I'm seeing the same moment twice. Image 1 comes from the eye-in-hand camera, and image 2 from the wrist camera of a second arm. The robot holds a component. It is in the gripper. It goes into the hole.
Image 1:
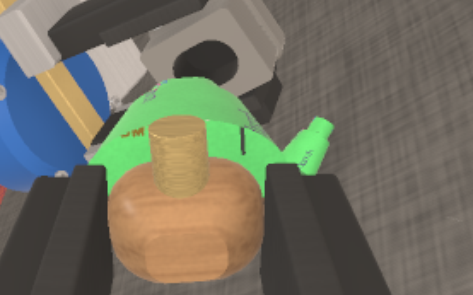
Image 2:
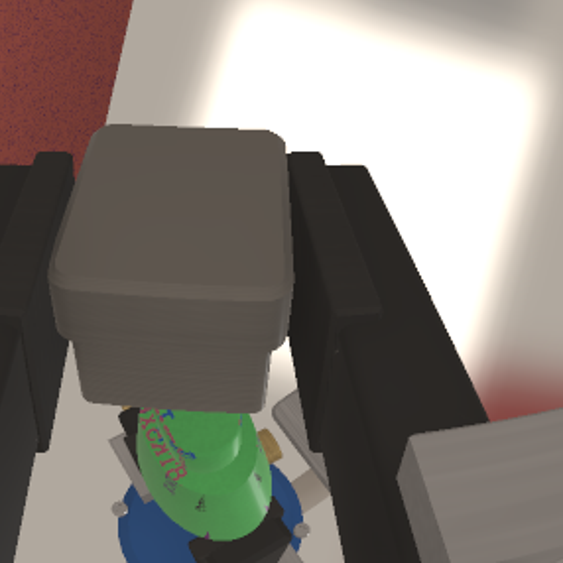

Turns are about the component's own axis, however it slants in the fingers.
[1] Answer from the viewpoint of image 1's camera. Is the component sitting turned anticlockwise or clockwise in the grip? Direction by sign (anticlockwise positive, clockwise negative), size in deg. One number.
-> 4
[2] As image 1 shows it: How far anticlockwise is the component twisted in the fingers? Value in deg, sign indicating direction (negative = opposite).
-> 4
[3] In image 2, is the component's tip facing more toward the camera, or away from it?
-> Toward
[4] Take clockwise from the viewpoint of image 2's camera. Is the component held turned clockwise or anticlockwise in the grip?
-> Clockwise
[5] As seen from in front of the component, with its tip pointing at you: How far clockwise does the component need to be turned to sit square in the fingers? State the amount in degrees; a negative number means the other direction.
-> -4
